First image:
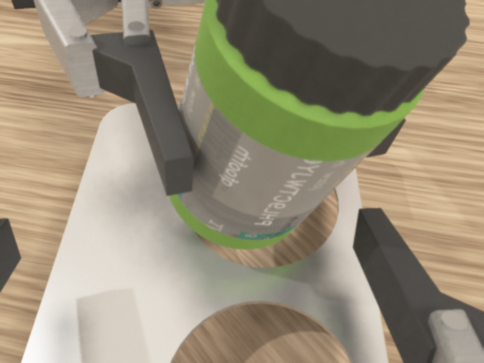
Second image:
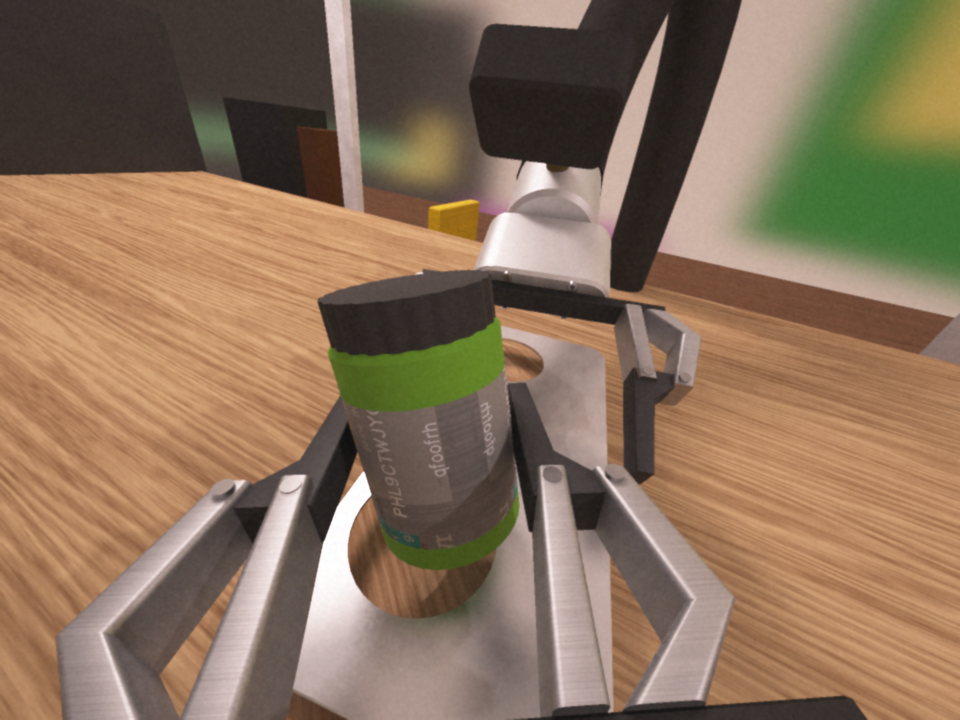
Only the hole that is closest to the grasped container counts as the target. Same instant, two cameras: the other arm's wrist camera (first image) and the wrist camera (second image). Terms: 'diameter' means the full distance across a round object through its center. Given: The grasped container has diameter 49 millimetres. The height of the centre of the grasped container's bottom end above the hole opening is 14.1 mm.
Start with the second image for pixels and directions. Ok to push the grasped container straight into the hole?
No. Swing the grasped container's back end 13° right and 13° toward the camera, pivoting on its leading end. Shift the grasped container 9.4 mm left. Then guide it straight in.
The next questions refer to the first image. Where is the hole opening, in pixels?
[262, 198]
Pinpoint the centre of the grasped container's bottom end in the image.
[237, 182]
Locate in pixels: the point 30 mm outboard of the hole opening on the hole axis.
[264, 143]
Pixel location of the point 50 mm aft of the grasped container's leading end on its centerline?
[291, 85]
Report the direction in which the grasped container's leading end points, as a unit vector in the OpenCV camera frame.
[-0.27, 0.47, 0.84]
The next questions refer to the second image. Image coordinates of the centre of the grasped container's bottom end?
[452, 510]
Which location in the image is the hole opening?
[424, 531]
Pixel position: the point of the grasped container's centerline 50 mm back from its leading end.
[427, 386]
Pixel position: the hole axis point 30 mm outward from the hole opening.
[427, 482]
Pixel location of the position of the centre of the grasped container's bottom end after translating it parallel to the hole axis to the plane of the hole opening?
[449, 531]
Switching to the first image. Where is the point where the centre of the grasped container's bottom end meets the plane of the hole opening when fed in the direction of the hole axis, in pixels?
[238, 206]
